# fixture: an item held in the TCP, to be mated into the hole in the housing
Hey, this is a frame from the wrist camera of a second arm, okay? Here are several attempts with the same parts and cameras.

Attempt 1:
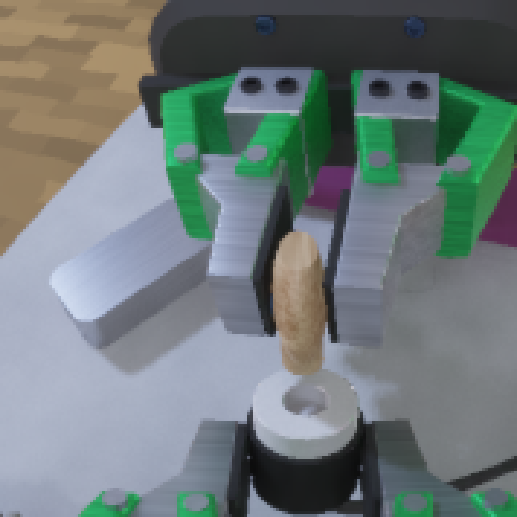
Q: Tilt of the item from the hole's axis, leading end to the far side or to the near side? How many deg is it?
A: 0 deg
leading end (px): (303, 362)
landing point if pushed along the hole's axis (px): (303, 404)
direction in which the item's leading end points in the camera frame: [0.03, 0.88, 0.48]

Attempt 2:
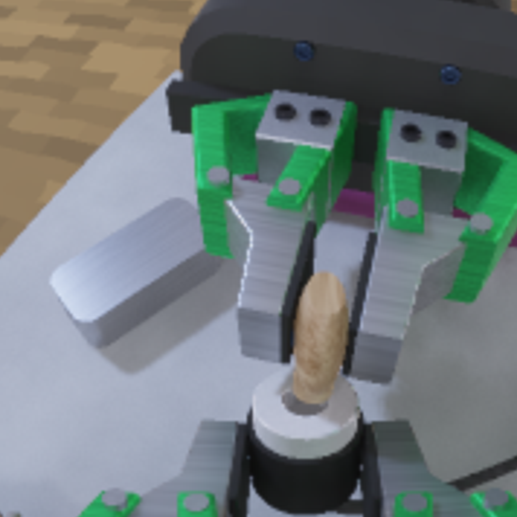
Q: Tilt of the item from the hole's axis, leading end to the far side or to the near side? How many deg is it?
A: 3 deg to the far side
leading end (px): (312, 390)
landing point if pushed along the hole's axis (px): (312, 398)
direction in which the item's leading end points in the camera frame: [-0.09, 0.85, 0.51]

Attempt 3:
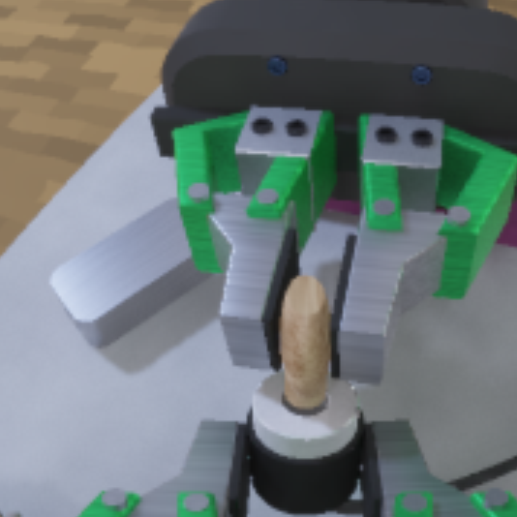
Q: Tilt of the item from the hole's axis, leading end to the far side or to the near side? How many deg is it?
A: 0 deg
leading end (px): (305, 395)
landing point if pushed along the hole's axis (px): (305, 399)
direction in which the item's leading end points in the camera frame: [0.00, 0.88, 0.47]

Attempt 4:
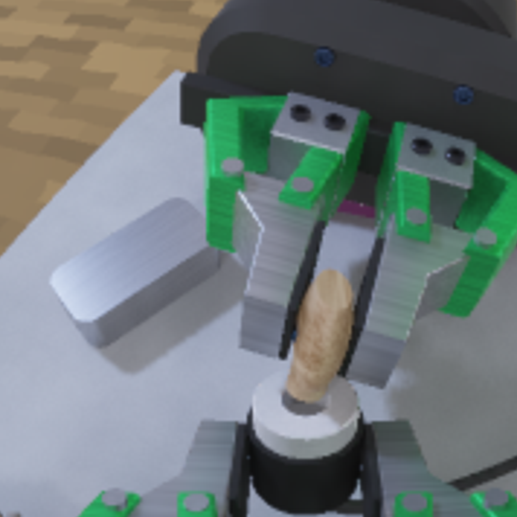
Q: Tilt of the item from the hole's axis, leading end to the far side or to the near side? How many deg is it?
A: 0 deg
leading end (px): (305, 388)
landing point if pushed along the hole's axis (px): (305, 398)
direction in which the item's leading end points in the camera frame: [-0.21, 0.86, 0.47]

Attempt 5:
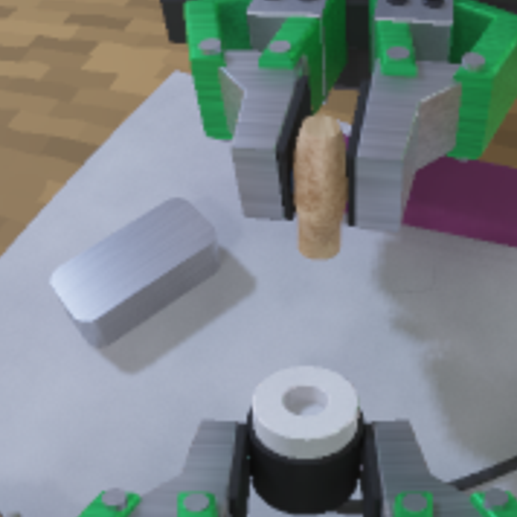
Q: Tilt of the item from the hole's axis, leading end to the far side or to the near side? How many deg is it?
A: 1 deg to the near side
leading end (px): (319, 249)
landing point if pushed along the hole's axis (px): (316, 366)
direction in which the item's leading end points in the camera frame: [-0.01, 0.89, 0.46]

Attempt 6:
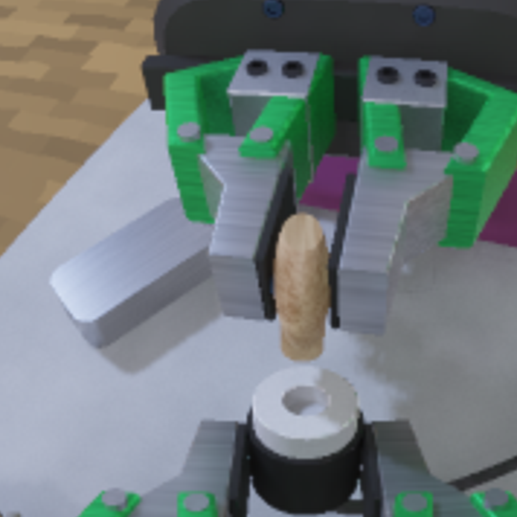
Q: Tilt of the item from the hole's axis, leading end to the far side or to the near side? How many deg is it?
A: 0 deg
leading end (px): (302, 348)
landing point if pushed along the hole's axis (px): (302, 407)
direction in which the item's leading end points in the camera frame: [0.00, 0.88, 0.47]

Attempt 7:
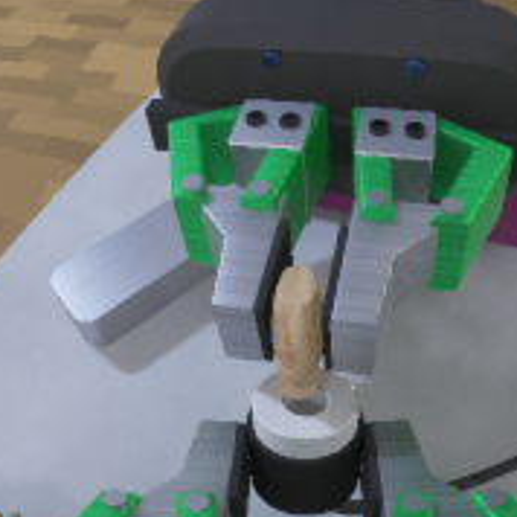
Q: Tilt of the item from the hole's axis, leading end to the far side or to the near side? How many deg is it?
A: 0 deg
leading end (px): (298, 386)
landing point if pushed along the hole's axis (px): (298, 395)
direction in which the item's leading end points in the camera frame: [0.00, 0.88, 0.47]

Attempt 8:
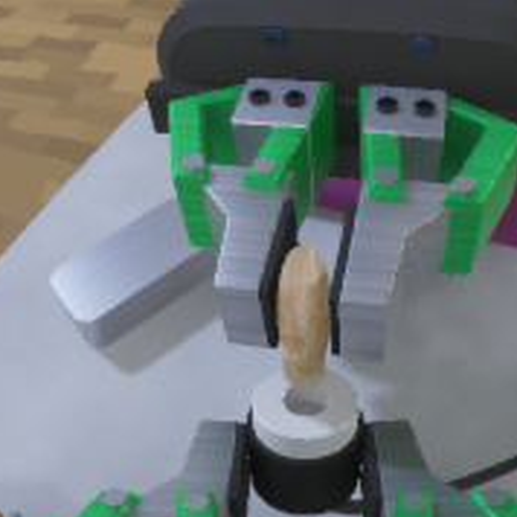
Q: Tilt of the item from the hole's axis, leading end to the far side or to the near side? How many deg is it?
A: 0 deg
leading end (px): (304, 374)
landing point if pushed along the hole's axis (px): (304, 406)
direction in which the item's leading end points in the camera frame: [0.00, 0.88, 0.47]
